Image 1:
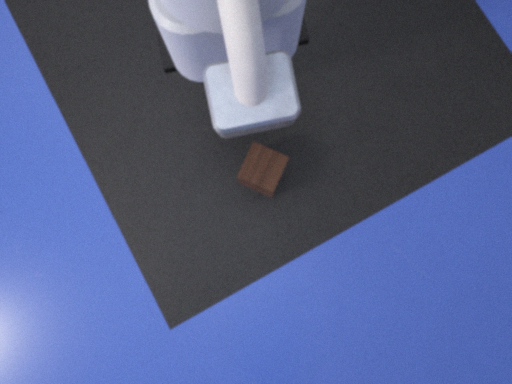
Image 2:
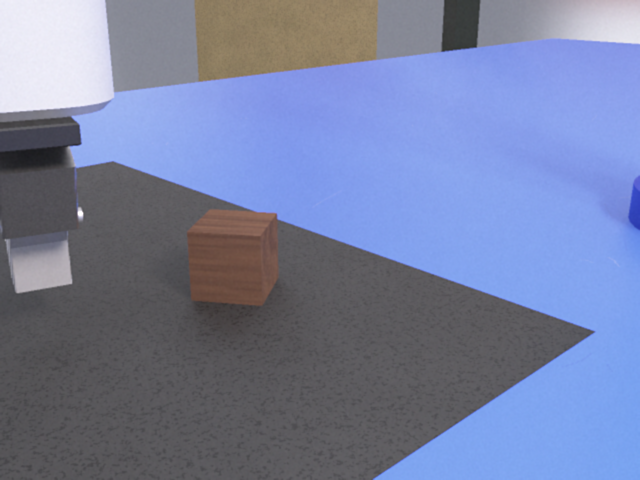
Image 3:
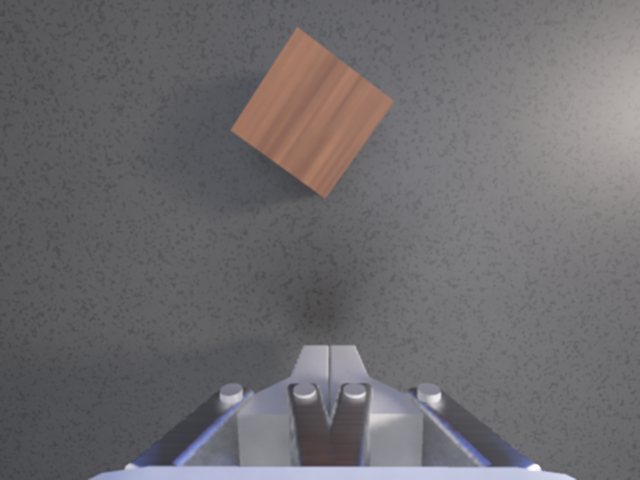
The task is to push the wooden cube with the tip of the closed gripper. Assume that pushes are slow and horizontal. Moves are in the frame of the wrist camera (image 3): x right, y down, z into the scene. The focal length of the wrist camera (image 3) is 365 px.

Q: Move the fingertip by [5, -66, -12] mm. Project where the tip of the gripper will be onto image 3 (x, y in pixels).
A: [350, 126]

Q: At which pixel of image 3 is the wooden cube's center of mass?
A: [313, 124]

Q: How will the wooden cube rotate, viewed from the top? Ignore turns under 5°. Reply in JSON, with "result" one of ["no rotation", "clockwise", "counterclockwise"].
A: {"result": "counterclockwise"}
